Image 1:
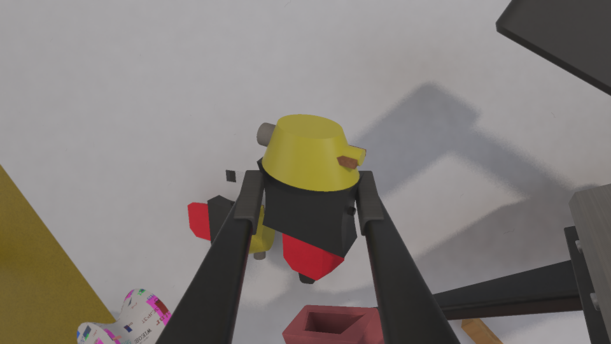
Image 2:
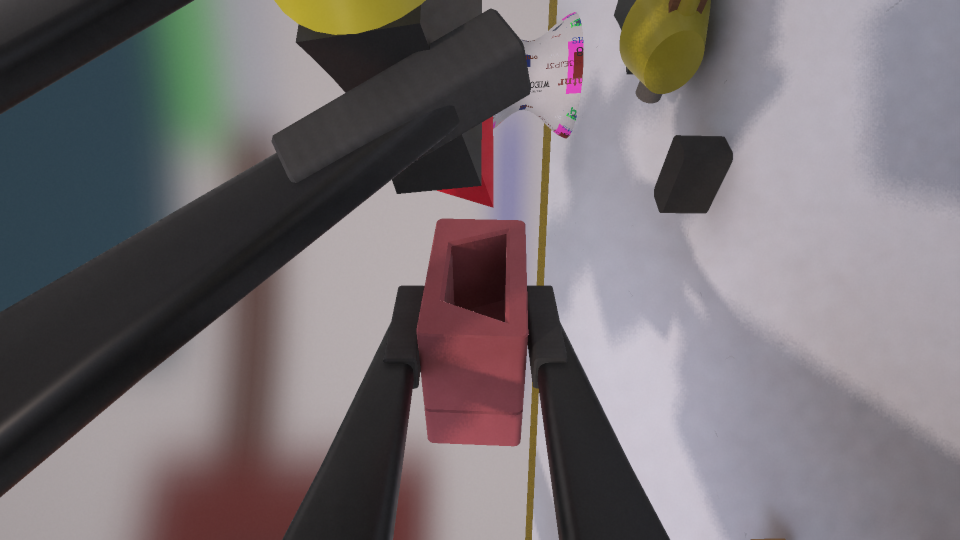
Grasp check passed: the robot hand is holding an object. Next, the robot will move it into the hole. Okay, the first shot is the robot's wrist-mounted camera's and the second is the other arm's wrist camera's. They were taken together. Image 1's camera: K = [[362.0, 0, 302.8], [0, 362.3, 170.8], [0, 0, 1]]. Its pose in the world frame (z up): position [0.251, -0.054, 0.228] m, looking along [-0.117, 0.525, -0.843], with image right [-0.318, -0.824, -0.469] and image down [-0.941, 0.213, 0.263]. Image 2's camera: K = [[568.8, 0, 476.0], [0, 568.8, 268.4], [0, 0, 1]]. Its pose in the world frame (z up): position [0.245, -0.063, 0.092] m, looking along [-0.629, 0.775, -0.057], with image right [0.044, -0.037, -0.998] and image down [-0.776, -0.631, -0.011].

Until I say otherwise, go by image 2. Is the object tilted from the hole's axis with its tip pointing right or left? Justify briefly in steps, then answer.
Tip at [471, 165]
30 mm back along its center line: [436, 73]
If it were straight, that would be at [469, 24]
The difference has a component of 32.1 px left
At about 5.48 px/mm, that's 32.1 / 5.48 = 5.9 mm
Its tail end leans asin(5.9 / 30) = 11° that way, so its tip points right
Final answer: right
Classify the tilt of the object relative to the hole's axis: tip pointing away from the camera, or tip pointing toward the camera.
away
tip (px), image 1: [308, 269]
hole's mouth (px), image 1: [328, 321]
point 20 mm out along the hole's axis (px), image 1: [315, 287]
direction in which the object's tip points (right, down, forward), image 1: [0.00, 0.83, 0.56]
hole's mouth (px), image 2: [476, 270]
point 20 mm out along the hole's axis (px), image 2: [476, 204]
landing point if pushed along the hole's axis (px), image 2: [473, 272]
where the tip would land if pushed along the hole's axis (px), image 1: [328, 322]
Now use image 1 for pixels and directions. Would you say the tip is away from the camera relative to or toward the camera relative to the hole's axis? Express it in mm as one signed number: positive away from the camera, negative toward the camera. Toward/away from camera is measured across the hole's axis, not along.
-1.3
